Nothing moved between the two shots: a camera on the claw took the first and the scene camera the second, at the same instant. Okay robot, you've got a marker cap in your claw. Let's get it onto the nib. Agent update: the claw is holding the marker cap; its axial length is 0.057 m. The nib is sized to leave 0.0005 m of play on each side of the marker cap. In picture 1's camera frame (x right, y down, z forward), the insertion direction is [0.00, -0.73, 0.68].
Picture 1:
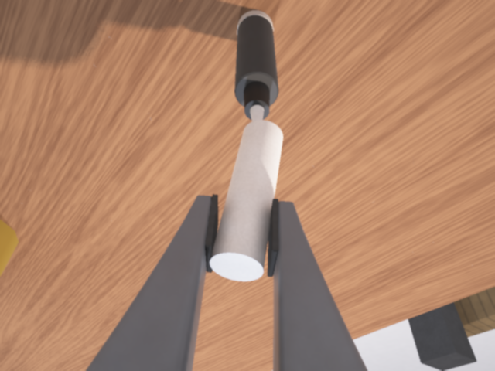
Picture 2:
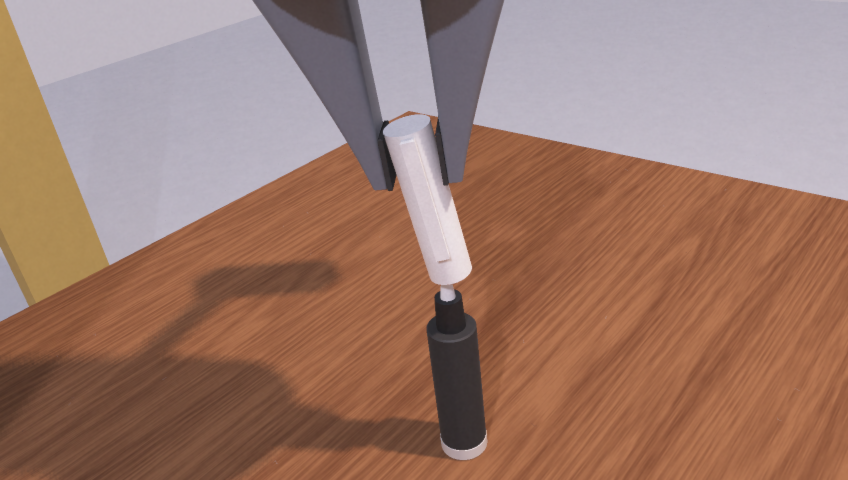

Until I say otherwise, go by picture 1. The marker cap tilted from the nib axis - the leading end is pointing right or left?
Right
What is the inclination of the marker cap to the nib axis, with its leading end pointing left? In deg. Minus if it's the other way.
-9
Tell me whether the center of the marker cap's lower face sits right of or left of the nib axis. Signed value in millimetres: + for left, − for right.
-2
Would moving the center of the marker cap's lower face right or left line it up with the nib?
Left
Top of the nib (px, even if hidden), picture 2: x=445, y=276
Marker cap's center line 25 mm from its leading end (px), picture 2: x=432, y=212
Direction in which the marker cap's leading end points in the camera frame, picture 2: [0.26, 0.82, 0.51]
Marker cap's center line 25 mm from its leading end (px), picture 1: x=253, y=183
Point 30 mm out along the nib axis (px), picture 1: x=258, y=181
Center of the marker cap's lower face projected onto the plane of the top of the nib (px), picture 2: x=451, y=280
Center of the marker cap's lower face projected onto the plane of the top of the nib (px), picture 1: x=262, y=129
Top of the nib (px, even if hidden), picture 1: x=257, y=124
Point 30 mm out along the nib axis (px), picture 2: x=437, y=202
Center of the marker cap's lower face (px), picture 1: x=263, y=135
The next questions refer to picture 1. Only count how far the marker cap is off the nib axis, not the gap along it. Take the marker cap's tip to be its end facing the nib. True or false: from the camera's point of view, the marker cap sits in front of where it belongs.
False
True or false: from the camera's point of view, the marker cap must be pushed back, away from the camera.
False
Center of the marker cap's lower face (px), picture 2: x=450, y=272
